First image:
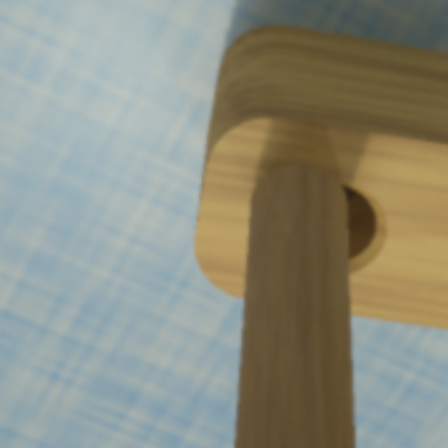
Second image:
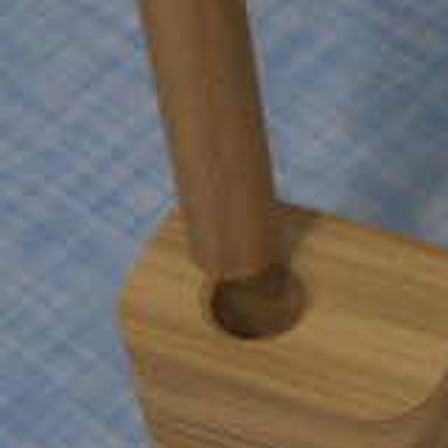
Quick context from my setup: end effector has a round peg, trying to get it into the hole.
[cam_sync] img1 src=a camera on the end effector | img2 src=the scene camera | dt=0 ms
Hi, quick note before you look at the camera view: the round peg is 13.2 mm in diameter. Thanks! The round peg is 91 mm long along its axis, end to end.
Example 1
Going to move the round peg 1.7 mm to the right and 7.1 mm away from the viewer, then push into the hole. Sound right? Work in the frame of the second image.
Not yet. That move goes the wrong way. Shift the round peg 1.7 mm to the right and 7.1 mm toward the viewer. Then push it straight in.
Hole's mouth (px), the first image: (329, 229)
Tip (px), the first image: (298, 205)
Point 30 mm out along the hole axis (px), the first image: (332, 360)
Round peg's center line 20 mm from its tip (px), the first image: (297, 288)
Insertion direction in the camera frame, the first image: [-0.04, -0.52, 0.85]
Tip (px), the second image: (235, 242)
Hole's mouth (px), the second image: (257, 293)
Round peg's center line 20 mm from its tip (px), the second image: (217, 146)
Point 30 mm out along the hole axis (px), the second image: (231, 149)
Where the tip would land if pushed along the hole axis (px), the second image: (238, 256)
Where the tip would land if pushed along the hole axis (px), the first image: (298, 193)
